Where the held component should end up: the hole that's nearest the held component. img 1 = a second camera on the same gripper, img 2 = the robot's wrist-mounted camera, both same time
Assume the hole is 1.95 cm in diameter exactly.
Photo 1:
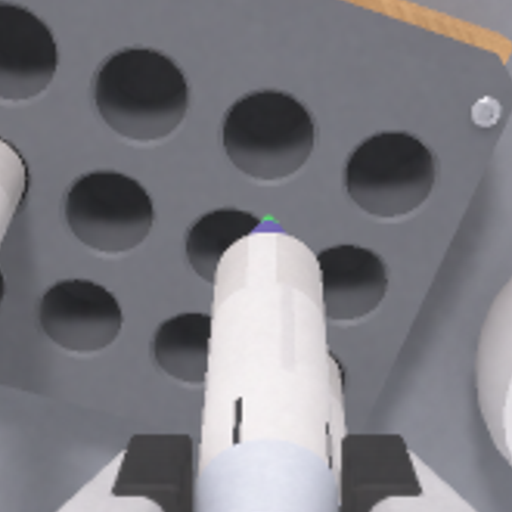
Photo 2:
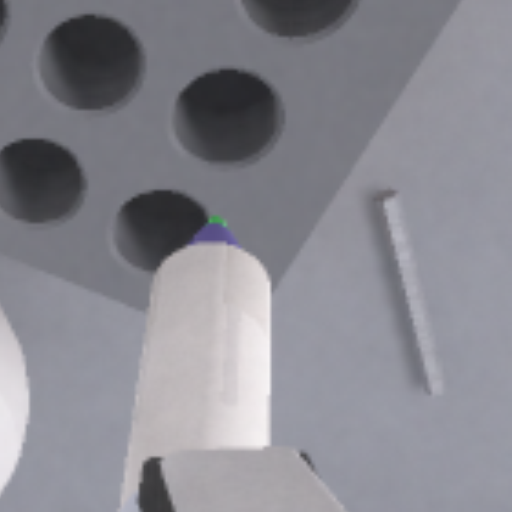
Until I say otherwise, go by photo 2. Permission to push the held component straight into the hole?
Yes. It's lined up and straight, so guide it straight in.

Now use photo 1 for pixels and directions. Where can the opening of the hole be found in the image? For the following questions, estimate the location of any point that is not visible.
(268, 138)

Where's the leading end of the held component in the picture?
(268, 219)

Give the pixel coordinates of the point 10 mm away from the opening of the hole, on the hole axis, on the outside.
(268, 156)

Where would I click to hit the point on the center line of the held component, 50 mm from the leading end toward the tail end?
(268, 366)

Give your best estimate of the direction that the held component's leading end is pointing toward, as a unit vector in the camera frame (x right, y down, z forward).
[0.00, -0.56, 0.83]

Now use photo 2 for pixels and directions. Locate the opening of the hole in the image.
(224, 119)

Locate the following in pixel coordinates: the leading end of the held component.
(216, 220)

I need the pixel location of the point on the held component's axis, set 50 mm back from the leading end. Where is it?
(202, 390)

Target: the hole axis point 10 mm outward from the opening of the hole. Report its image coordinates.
(222, 142)

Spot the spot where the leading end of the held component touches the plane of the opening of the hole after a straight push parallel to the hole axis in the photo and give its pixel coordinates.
(224, 119)

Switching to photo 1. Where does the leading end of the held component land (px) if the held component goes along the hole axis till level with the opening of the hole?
(268, 138)
